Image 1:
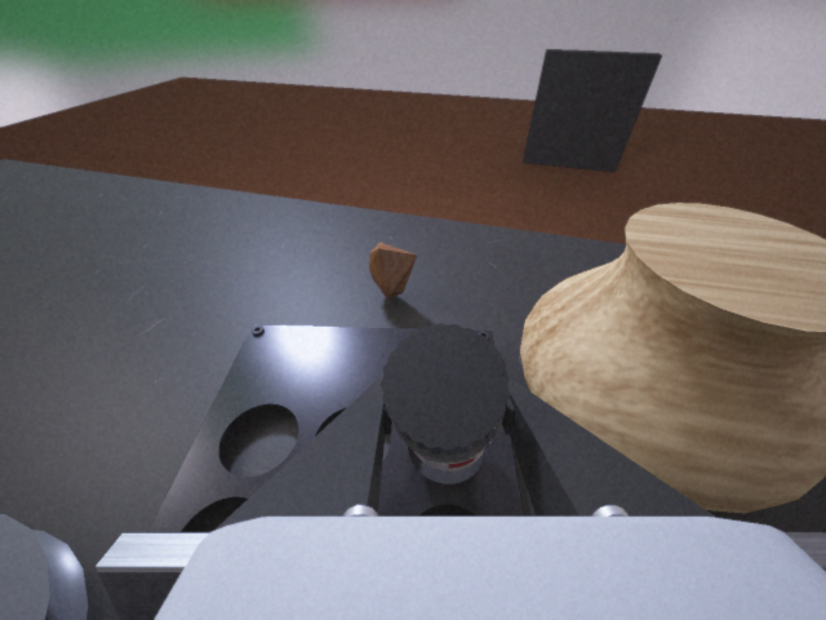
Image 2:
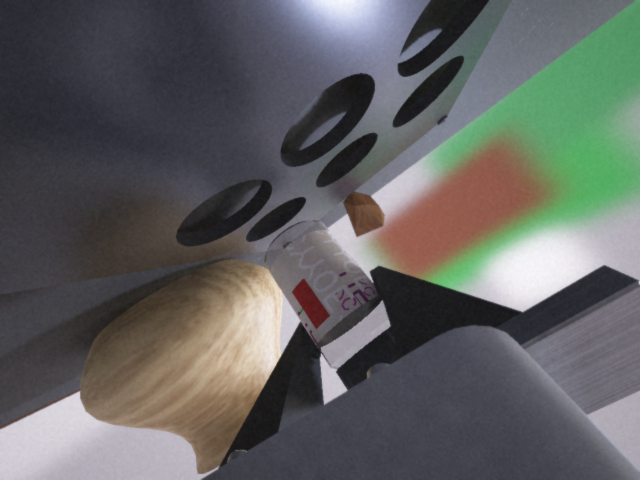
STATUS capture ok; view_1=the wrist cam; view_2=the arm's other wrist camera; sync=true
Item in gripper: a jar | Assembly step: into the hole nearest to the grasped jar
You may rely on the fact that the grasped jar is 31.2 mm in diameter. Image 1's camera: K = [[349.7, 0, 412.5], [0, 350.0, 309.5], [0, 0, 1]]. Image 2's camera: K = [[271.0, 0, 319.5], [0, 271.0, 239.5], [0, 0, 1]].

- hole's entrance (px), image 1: [446, 443]
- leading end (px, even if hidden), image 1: [448, 428]
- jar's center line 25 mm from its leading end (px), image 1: [447, 415]
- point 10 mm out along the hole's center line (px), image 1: [447, 431]
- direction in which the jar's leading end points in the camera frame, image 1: [0.10, 0.47, 0.88]
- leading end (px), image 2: [293, 243]
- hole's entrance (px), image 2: [277, 220]
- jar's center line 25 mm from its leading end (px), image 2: [326, 287]
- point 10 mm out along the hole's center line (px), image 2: [290, 237]
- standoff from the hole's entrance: 12.9 mm
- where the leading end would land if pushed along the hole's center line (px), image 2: [276, 220]
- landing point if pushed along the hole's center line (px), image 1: [446, 443]
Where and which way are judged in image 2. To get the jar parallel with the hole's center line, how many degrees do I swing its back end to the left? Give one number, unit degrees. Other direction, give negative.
0
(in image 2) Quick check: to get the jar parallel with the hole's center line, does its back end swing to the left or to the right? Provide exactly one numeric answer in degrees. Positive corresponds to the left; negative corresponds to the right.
0
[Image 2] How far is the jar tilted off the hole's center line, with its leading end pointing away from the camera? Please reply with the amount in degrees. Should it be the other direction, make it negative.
19
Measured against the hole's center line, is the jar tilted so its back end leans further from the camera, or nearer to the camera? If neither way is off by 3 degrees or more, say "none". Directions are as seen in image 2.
nearer
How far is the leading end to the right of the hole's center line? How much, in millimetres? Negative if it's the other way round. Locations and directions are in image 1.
0.0
